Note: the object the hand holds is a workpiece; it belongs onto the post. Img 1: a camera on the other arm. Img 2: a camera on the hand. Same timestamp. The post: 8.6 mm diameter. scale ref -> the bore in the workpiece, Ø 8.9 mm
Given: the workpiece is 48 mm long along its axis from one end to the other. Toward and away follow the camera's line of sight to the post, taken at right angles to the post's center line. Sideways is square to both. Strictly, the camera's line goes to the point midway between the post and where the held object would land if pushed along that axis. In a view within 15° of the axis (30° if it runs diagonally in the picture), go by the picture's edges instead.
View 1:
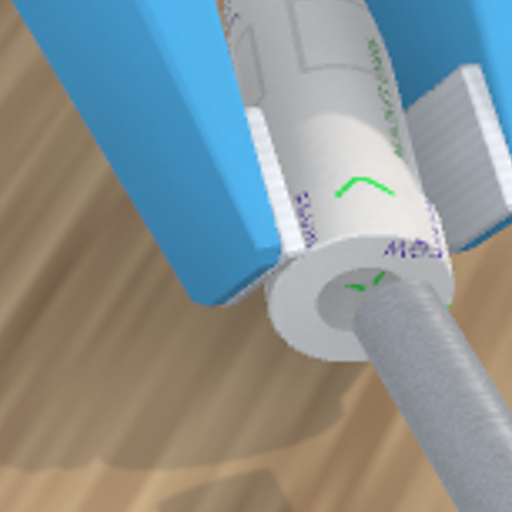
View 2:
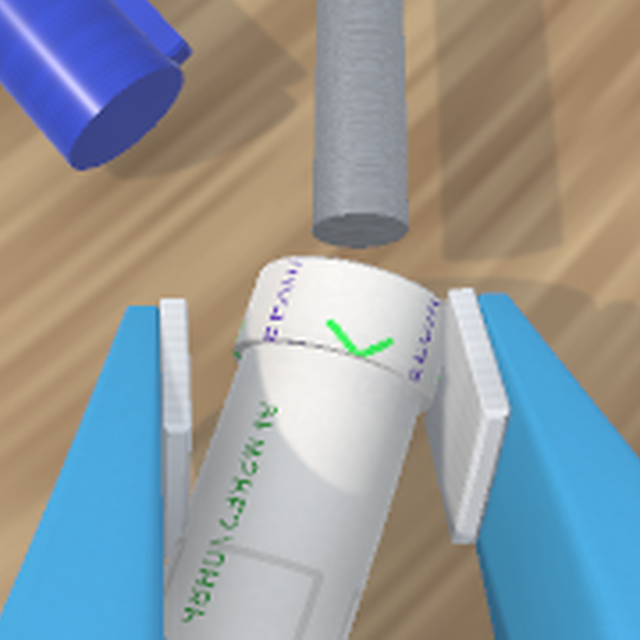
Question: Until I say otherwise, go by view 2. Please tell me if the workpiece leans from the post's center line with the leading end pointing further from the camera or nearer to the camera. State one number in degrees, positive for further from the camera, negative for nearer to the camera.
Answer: 2.4
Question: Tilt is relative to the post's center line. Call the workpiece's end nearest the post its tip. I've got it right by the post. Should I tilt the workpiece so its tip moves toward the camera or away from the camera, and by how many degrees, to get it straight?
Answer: Tip toward the camera, 2.4°
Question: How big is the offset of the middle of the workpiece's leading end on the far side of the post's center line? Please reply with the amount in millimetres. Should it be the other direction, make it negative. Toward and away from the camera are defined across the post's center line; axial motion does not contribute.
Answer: 3.4
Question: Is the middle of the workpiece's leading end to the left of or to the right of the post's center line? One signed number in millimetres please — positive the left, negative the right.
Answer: 0.2
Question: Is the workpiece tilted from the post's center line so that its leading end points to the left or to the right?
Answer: Right
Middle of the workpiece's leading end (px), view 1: [361, 300]
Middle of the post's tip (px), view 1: [394, 311]
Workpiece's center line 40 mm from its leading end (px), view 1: [306, 44]
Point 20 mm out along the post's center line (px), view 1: [313, 177]
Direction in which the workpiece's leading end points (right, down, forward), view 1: [-0.02, 0.74, -0.67]
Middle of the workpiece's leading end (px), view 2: [356, 299]
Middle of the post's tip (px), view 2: [360, 231]
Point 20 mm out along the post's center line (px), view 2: [355, 446]
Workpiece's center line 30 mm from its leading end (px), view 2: [251, 612]
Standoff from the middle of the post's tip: 5.4 mm
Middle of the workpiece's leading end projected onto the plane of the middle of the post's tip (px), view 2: [357, 244]
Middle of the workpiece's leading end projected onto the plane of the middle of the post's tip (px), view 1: [383, 337]
